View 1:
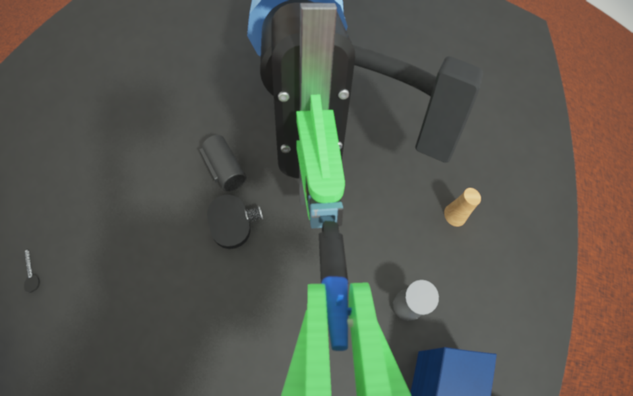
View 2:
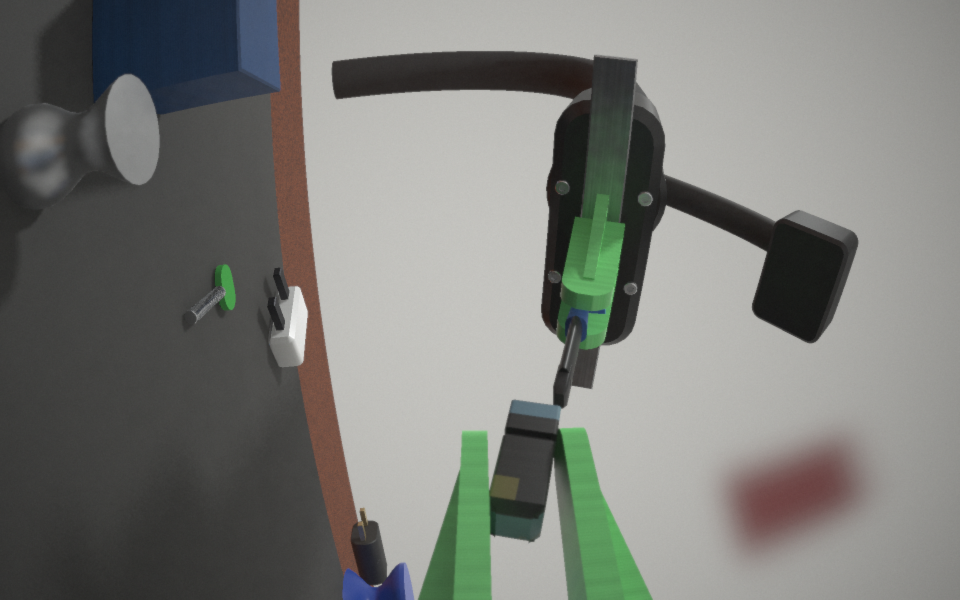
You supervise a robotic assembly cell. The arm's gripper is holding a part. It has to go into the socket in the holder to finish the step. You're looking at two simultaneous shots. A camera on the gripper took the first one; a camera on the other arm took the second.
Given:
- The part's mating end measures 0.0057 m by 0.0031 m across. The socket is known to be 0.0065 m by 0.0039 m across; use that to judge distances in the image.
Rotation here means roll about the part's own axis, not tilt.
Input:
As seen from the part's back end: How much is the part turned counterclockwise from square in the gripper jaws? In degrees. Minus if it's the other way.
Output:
-6
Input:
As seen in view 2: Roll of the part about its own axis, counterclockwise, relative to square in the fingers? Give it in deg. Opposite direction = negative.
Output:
6
